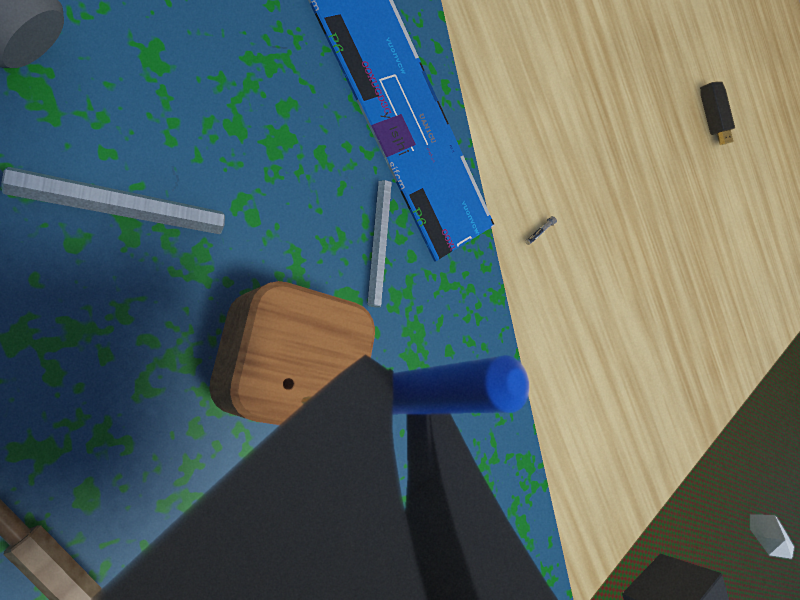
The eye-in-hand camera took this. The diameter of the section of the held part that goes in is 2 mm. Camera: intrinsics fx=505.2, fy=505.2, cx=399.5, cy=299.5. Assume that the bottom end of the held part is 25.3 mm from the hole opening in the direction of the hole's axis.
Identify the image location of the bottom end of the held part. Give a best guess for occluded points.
(301, 401)
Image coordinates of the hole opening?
(288, 383)
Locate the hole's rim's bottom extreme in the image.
(287, 389)
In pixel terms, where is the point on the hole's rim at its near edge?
(283, 383)
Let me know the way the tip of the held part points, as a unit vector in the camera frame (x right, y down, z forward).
[-0.50, 0.20, 0.84]
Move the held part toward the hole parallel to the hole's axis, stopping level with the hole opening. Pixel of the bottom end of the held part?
(269, 396)
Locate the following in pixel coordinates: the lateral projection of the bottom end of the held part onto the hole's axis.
(323, 386)
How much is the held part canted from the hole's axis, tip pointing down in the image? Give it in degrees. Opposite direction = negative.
5
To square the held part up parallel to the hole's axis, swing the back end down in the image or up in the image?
Down
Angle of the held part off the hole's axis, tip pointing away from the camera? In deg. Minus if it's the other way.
3
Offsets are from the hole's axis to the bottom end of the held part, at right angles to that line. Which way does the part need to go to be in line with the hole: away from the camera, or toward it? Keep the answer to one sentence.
It needs to go away from the camera.
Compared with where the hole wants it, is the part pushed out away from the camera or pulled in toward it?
Pulled in
